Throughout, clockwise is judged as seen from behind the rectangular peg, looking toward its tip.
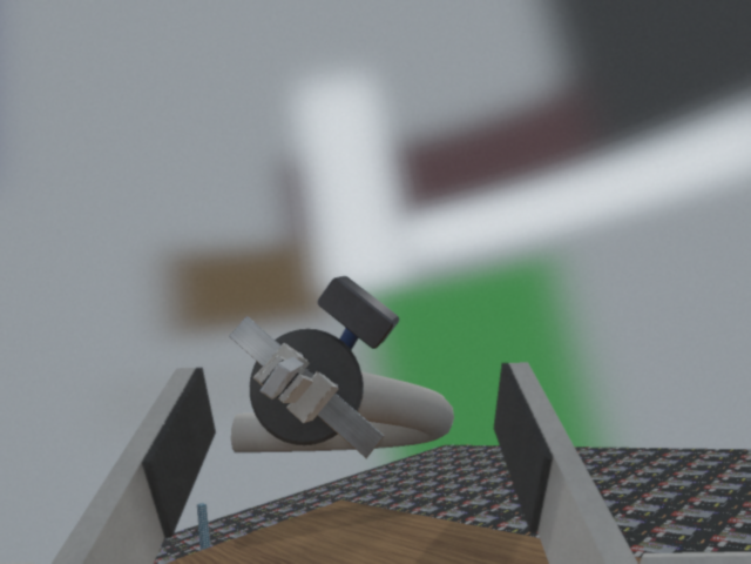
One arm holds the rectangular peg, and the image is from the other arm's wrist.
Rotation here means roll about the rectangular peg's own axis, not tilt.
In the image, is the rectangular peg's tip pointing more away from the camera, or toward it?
Toward
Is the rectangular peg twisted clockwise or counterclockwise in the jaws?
Clockwise
